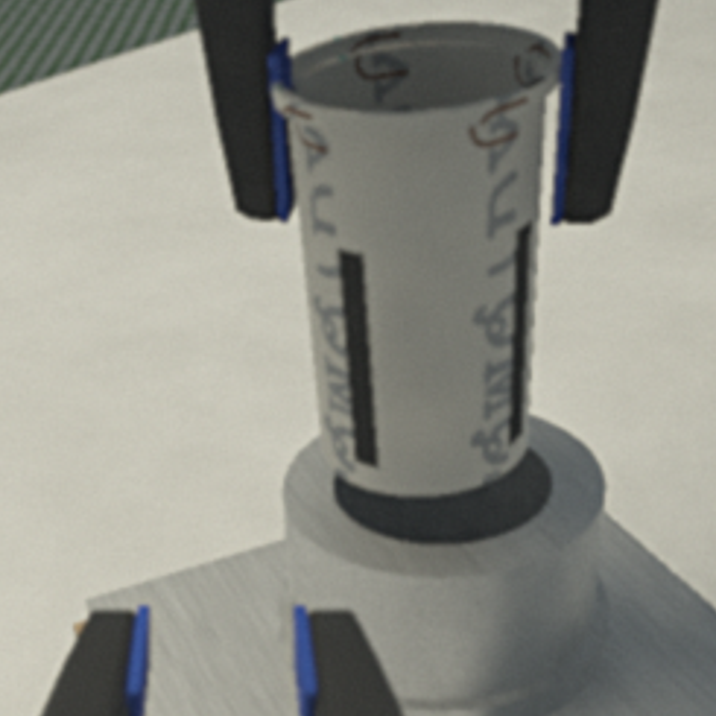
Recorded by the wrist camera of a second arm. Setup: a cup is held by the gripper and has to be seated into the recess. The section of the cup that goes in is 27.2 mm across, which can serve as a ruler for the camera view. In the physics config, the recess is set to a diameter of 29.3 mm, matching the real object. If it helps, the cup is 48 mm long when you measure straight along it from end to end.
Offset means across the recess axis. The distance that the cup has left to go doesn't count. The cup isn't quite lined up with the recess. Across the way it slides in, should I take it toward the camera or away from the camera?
toward

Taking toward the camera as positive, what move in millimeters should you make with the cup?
1.5 mm

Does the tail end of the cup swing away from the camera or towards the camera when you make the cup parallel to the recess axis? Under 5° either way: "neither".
neither
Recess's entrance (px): [441, 481]
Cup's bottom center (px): [423, 438]
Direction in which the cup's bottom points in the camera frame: [0.11, 0.77, 0.63]
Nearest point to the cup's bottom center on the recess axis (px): [441, 444]
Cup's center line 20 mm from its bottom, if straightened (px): [423, 299]
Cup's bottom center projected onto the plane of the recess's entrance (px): [423, 475]
